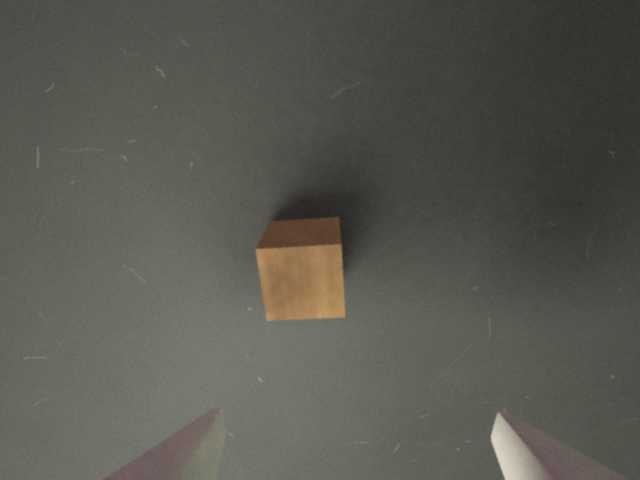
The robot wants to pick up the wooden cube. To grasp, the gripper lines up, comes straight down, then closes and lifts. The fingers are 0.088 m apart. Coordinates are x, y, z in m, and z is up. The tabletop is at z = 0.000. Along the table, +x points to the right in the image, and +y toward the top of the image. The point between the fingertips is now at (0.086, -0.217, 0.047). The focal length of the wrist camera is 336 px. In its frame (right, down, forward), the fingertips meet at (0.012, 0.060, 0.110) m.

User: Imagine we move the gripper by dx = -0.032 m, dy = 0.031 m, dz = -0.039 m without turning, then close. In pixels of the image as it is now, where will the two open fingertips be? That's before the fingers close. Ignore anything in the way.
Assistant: (166, 279) and (383, 281)

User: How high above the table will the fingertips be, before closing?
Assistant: 0.008 m

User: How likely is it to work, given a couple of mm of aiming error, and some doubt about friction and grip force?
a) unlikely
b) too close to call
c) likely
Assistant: c

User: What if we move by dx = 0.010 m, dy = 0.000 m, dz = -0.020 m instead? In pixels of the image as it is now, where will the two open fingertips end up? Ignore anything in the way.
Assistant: (264, 376) and (496, 379)

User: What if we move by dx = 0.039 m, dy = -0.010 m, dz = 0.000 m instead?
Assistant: (341, 443) and (606, 448)

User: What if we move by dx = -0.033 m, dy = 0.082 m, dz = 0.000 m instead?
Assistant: (52, 170) and (421, 170)

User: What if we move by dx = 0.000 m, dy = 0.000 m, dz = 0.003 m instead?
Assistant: (221, 427) and (497, 432)

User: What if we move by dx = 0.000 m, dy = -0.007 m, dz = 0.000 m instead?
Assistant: (227, 435) and (490, 440)

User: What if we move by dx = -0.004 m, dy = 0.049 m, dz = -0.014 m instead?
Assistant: (206, 266) and (490, 268)

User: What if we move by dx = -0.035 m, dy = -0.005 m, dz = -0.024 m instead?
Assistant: (157, 376) and (375, 378)
